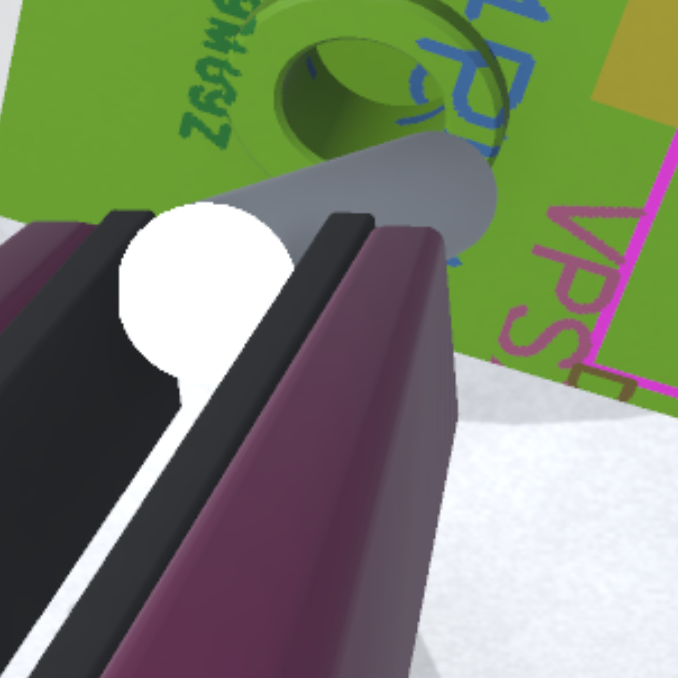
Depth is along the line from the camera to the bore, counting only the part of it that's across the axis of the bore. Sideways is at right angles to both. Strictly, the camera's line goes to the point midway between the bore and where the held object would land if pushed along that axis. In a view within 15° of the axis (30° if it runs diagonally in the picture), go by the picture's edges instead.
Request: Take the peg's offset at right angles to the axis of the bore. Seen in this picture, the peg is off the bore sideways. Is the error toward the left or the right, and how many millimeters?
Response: Toward the right, 5.1 mm
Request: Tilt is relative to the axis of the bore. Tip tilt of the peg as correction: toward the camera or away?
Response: As correction, the tip should be tilted 27° toward the camera.
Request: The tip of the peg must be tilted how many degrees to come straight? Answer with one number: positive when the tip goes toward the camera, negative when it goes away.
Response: +27°
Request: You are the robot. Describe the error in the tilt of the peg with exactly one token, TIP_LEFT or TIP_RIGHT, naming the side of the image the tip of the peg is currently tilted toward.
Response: TIP_RIGHT
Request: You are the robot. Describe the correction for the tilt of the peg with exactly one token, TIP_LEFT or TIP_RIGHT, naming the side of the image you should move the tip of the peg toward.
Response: TIP_LEFT
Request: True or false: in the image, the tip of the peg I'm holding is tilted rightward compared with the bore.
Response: True
